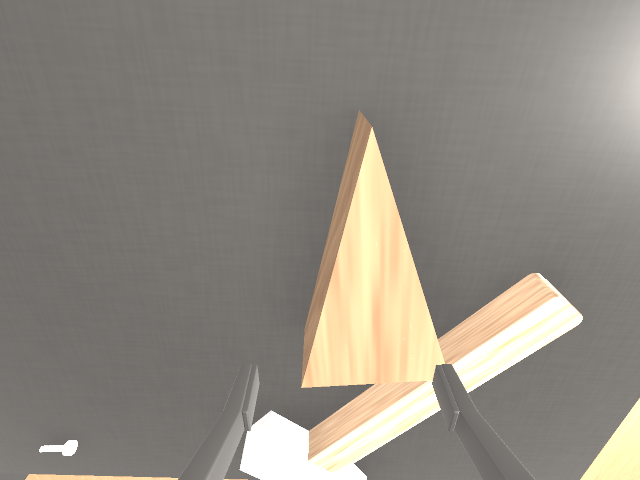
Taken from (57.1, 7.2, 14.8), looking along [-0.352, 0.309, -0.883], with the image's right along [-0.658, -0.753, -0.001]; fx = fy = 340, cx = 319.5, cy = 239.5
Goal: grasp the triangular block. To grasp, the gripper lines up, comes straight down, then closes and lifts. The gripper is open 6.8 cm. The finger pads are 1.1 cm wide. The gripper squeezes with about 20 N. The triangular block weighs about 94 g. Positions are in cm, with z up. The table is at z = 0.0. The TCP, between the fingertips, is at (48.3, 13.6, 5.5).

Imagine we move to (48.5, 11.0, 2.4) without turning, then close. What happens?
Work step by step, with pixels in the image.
Open fingertips: (306, 288) and (458, 288)
Their height above the table: 2.4 cm
Way in: clear.
The fingers overlap it by 1.6 cm from their tips.
Width at the pads: 4.6 cm
Once gripped, the pads press on it about 15° from head-on.
Weight: about 94 g
Center of mass: (368, 291), 0.5 cm horizontally from the middle of where it's gripped
The pads can hold that.
Answer: It's held firmly, and lifts cleanly.

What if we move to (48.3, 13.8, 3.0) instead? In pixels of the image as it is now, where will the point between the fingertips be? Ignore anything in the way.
(337, 331)

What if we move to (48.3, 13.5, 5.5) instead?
(347, 373)
